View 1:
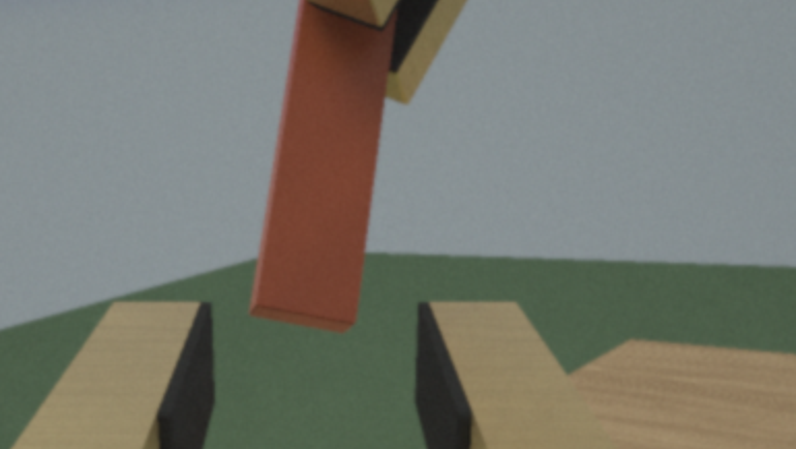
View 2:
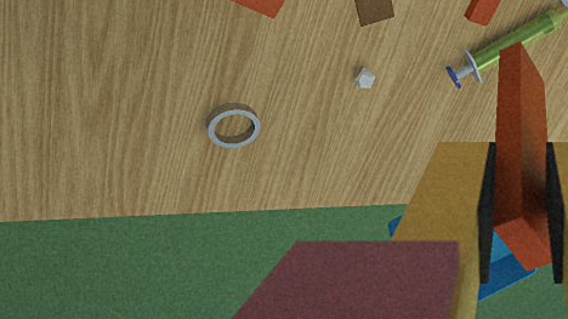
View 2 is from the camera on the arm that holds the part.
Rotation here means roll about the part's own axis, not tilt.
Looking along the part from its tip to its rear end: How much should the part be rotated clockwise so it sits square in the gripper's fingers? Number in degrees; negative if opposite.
-27
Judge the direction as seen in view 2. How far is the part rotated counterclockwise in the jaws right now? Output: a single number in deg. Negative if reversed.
27
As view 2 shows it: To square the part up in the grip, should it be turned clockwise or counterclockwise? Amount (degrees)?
27° clockwise
